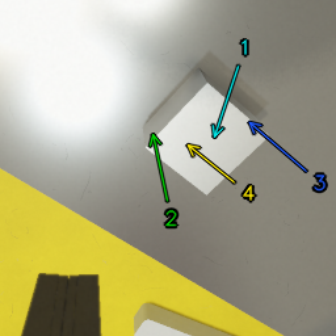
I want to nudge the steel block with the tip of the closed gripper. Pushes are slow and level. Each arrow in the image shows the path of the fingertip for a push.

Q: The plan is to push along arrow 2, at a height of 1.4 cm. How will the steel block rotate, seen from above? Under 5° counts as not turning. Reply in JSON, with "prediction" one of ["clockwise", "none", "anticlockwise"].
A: {"prediction": "clockwise"}

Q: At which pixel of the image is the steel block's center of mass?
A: (202, 131)

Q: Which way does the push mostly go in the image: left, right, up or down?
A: up

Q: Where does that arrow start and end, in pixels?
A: From (167, 200) to (153, 134)
